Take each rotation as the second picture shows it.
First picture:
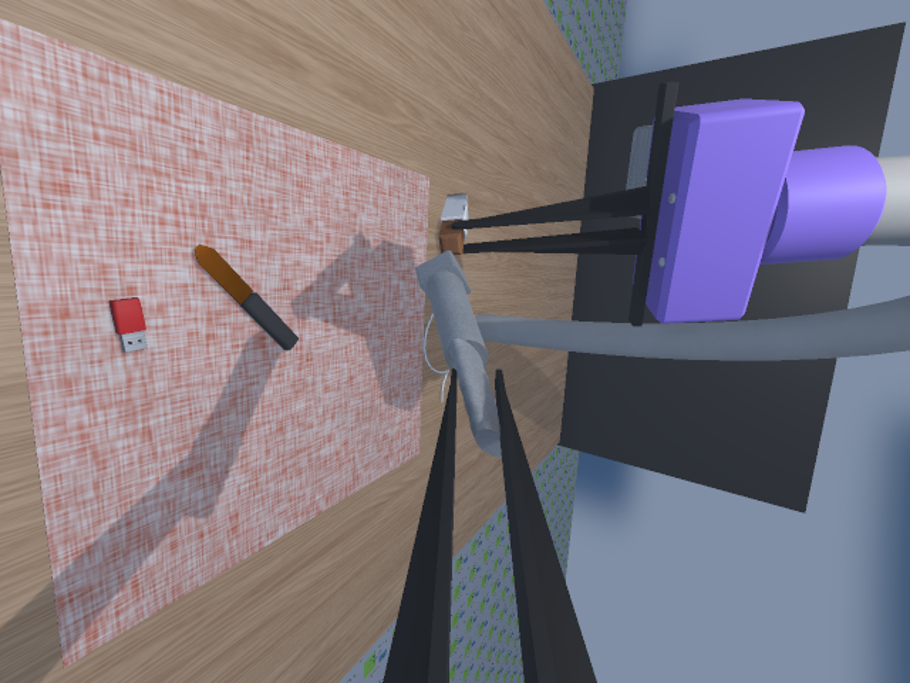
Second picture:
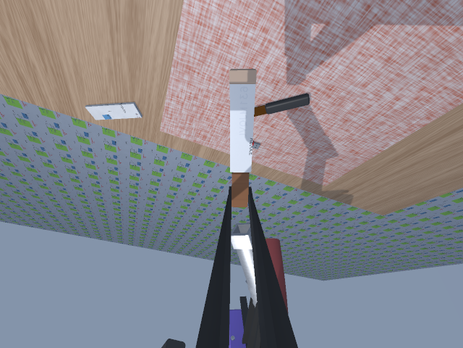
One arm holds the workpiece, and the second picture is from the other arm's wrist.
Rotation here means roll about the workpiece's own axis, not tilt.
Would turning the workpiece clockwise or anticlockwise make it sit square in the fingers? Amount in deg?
anticlockwise, 24°
